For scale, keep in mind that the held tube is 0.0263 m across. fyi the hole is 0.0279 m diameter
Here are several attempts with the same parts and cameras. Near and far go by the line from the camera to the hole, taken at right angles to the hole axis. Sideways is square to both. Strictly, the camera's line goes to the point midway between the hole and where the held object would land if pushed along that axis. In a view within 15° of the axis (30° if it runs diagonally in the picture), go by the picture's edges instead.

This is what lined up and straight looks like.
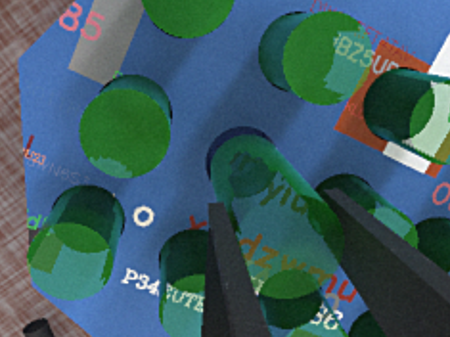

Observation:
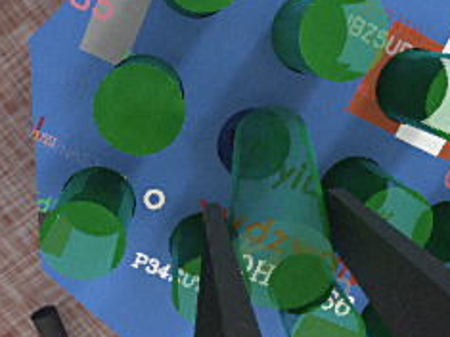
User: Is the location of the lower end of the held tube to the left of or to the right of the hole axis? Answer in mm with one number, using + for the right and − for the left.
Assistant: 4.2

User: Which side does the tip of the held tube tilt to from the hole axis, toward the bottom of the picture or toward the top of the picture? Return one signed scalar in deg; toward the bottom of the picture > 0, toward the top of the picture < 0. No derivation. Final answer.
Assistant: -13.2
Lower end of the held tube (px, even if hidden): [271, 139]
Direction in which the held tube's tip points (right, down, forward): [0.06, -0.52, 0.85]

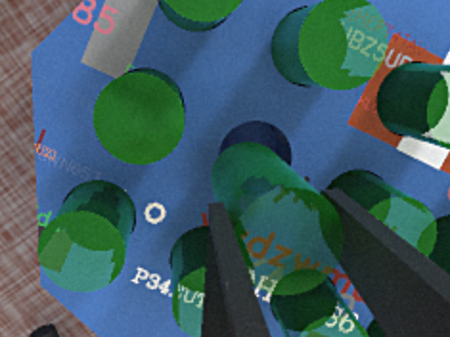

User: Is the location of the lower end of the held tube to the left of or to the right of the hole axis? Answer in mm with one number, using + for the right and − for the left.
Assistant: -4.2

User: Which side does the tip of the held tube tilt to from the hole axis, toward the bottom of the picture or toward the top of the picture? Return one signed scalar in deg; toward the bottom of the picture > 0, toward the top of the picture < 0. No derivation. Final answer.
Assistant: 0.0
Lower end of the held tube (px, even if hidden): [247, 177]
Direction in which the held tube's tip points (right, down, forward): [-0.08, -0.26, 0.96]

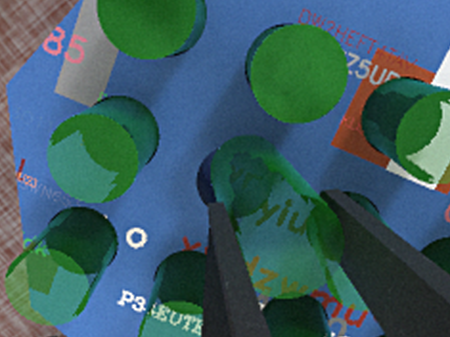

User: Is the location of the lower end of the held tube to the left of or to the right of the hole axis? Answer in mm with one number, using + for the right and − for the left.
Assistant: 4.2

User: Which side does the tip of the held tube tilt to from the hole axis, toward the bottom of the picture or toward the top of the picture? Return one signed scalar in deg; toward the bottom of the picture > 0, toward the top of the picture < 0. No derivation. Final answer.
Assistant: -0.7
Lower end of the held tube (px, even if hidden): [246, 170]
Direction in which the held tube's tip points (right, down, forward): [-0.09, -0.31, 0.95]

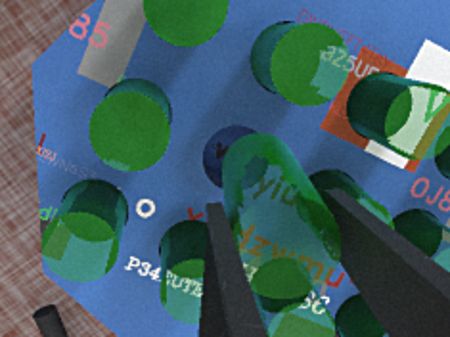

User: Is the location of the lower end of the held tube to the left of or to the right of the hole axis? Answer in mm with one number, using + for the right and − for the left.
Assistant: 4.3

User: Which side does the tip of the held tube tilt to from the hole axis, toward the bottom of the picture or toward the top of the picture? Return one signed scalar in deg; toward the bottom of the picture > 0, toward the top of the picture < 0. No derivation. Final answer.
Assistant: -0.6
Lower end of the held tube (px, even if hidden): [258, 168]
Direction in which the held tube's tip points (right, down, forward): [-0.02, -0.32, 0.95]

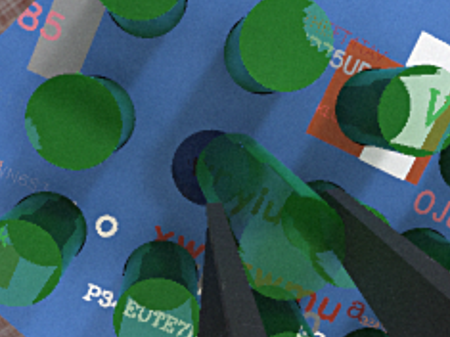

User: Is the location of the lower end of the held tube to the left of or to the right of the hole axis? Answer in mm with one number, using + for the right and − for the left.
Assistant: 7.7

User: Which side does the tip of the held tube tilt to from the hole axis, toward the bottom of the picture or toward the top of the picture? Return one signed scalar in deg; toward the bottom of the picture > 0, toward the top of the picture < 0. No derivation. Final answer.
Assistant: -7.4
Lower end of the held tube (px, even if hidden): [232, 168]
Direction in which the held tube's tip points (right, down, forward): [-0.18, -0.33, 0.93]

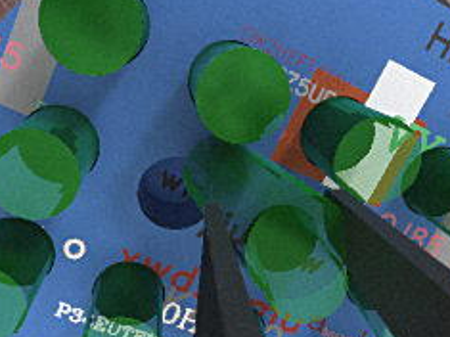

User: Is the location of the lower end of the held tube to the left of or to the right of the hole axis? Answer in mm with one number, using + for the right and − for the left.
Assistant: 16.7

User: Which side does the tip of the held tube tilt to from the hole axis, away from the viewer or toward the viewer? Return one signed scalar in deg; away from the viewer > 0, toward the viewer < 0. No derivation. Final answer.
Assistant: -1.7
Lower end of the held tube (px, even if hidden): [218, 170]
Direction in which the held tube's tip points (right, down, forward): [-0.26, -0.31, 0.91]

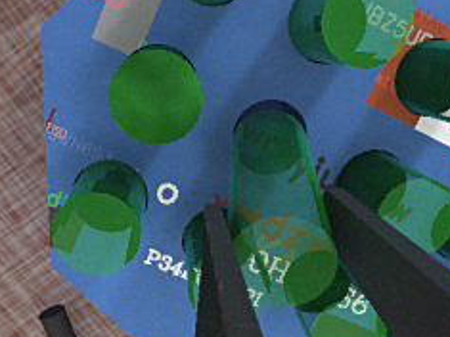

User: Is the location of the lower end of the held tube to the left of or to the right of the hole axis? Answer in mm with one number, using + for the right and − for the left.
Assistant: -1.8

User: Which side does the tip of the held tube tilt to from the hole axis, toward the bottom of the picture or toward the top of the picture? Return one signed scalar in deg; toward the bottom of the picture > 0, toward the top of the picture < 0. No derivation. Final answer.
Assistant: -11.9
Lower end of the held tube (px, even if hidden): [269, 144]
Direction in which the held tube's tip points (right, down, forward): [0.04, -0.49, 0.87]
